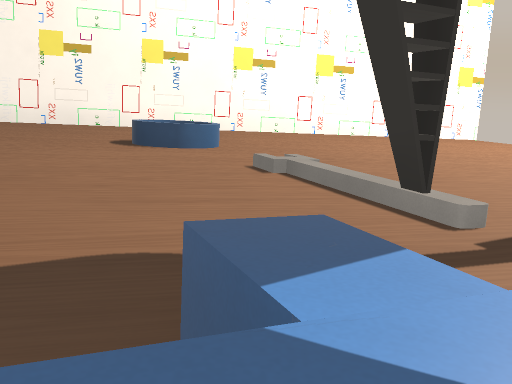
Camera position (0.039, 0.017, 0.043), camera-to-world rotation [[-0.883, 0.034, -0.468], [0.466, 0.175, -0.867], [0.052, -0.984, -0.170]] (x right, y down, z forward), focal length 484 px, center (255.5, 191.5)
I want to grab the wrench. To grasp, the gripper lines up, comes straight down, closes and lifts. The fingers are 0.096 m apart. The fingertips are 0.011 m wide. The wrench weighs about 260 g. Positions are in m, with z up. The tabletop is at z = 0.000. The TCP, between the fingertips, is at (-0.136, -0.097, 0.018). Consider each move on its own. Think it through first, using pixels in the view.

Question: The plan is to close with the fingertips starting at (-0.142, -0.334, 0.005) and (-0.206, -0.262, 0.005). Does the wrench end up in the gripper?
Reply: Open fingertips: (249, 154) and (368, 164)
Their height above the table: 0.005 m
Way in: clear.
Between the pads: nothing. They close 0.003 m to the side of it.
Answer: No

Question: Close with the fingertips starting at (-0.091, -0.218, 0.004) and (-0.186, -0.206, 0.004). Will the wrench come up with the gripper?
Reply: Open fingertips: (261, 177) and (403, 177)
Their height above the table: 0.004 m
Way in: clear.
The fingers overlap it by 0.005 m from their tips.
Width at the pads: 0.015 m
Once gripped, the pads press on it head-on.
Weight: about 260 g
Center of mass: (335, 177), 0.001 m horizontally from the middle of where it's gripped
The pads can hold that.
Answer: Yes.
